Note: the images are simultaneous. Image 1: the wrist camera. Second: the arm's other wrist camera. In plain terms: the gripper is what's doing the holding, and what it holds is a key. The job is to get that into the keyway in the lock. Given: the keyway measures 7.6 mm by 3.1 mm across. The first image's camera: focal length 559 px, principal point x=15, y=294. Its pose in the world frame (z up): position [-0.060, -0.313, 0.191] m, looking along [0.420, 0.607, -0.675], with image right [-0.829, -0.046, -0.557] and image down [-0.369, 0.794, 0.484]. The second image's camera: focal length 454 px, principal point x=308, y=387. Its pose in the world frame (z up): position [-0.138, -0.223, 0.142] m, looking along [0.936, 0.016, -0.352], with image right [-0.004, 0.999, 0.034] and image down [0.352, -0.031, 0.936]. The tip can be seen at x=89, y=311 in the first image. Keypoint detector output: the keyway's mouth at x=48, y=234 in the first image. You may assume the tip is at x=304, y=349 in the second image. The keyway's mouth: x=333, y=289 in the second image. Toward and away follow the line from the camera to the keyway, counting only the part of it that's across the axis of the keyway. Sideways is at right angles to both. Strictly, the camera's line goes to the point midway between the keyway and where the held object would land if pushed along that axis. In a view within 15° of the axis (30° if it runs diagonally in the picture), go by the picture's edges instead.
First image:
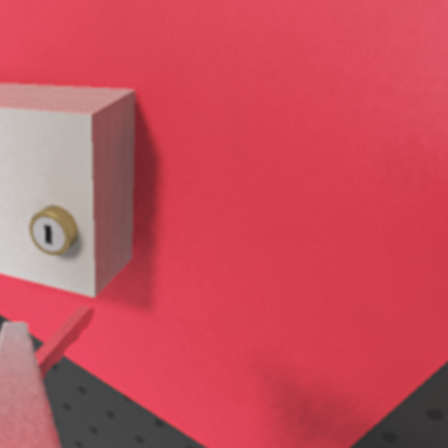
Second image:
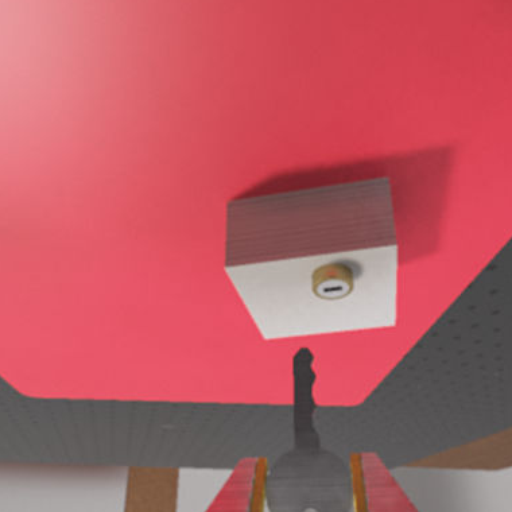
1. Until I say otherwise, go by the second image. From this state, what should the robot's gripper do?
Twist the key 6° counterclockwise, as seen from its back end. Shift the key 1.08 cm right and 3.90 cm farther from the camera. Then push it straight in.
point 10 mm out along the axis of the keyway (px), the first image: x=33, y=246
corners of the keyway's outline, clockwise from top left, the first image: x=44, y=224, x=51, y=225, x=52, y=244, x=45, y=243
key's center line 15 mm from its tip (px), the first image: x=61, y=342
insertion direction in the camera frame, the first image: [0.56, -0.48, 0.68]
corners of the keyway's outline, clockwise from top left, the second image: x=323, y=288, x=341, y=285, x=342, y=290, x=324, y=292
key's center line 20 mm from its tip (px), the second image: x=306, y=413
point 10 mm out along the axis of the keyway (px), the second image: x=334, y=310
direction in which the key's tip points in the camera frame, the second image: [-0.04, -0.93, 0.37]
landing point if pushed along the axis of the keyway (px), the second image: x=300, y=225
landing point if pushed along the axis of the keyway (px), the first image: x=156, y=238
